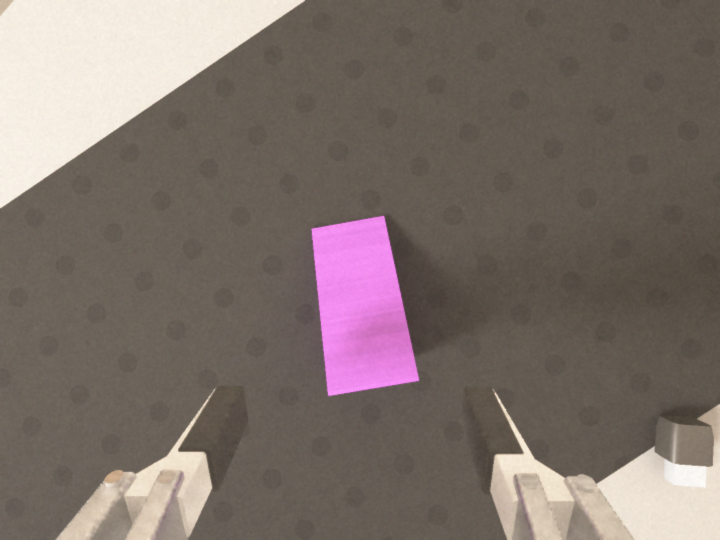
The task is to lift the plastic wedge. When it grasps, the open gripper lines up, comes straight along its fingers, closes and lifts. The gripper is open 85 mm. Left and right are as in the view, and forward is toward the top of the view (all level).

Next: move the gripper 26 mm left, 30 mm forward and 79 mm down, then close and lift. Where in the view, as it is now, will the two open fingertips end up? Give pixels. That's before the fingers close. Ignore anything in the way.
(247, 311) and (386, 310)

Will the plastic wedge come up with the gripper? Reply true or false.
false

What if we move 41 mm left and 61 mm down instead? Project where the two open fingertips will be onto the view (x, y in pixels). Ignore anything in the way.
(210, 366) and (361, 367)

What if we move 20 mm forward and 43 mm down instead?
(274, 336) and (441, 336)
